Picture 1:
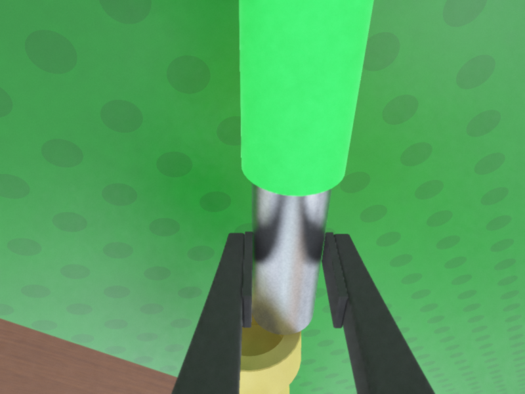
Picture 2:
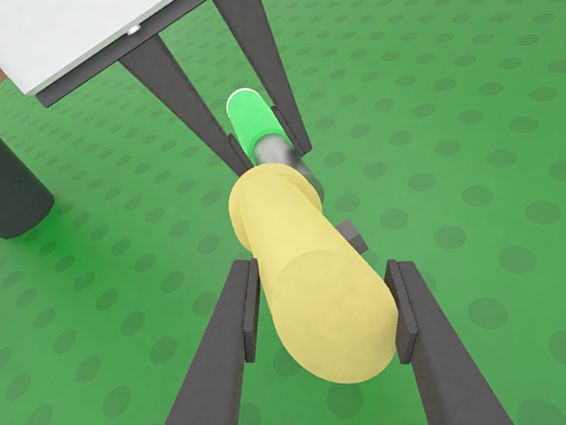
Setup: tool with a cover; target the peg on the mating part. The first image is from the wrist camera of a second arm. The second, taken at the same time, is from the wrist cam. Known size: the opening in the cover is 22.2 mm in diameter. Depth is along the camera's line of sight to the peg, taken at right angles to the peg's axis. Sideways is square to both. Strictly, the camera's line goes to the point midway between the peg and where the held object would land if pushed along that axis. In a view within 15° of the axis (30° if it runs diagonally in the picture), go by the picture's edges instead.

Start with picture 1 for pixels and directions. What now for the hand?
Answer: Swing the cover's rear end 4° left and 5° away from the camera, pivoting on its leading end. Shift the cover 1.00 cm right and 0.63 cm away from the camera. Then slide it straight on.
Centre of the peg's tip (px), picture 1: (282, 307)
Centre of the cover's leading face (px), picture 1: (251, 326)
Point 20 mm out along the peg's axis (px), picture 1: (279, 343)
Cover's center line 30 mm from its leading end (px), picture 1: (255, 383)
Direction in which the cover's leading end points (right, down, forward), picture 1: [-0.04, -0.85, -0.52]
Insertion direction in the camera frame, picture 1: [0.02, -0.80, -0.59]
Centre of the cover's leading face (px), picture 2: (270, 204)
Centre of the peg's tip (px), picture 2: (299, 198)
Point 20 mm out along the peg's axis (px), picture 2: (313, 222)
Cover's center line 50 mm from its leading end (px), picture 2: (305, 263)
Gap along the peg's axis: 0.22 cm
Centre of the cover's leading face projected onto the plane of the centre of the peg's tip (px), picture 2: (269, 201)
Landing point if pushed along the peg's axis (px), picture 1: (251, 322)
